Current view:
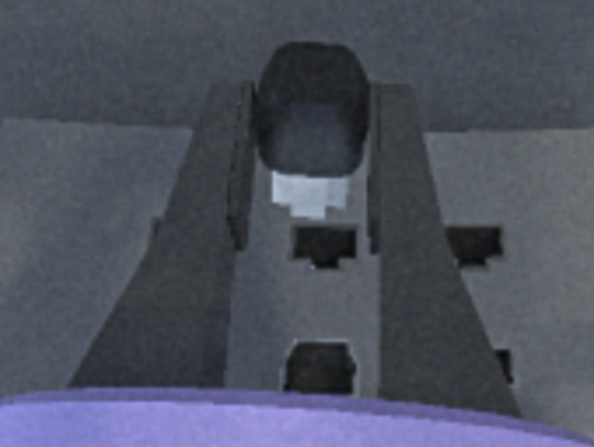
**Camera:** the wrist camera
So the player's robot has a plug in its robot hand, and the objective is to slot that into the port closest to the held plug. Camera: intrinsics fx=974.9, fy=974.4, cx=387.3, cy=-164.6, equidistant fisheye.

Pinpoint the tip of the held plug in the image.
(309, 188)
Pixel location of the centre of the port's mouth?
(325, 243)
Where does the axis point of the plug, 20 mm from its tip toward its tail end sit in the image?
(312, 123)
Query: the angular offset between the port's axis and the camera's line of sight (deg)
30
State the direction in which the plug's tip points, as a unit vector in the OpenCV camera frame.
[-0.08, 0.76, 0.65]
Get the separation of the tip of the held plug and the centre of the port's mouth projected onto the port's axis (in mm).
33.9
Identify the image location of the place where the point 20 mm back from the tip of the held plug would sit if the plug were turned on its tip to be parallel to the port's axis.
(301, 114)
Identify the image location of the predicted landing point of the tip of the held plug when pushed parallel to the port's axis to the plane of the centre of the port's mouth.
(321, 284)
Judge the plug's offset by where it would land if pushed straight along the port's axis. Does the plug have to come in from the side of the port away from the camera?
No
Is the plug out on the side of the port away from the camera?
No
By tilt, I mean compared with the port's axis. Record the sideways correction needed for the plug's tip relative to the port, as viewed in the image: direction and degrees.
Right, 4°
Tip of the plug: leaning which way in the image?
Left
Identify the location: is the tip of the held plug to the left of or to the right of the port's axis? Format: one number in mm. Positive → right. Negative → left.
-1.7
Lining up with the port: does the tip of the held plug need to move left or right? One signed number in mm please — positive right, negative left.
1.7
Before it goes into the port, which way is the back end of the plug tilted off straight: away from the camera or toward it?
The back end is tilted 5° toward the camera.
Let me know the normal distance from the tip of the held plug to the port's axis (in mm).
9.3
